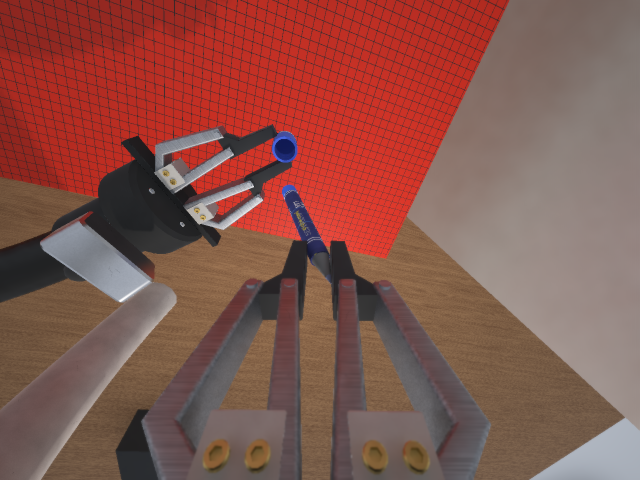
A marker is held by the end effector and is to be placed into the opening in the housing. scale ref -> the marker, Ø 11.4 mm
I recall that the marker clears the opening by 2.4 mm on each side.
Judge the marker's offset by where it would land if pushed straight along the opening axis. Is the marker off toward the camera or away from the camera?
away from the camera

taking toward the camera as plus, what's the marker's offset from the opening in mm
-27.3 mm

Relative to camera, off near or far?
Far

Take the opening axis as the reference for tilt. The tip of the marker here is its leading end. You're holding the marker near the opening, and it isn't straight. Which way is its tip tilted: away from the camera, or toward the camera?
toward

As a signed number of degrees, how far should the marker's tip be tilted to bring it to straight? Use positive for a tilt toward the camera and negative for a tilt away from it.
-7°

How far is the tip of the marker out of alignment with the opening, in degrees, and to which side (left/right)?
12 degrees, left

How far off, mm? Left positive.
-3.1 mm

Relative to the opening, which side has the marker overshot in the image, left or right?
Right
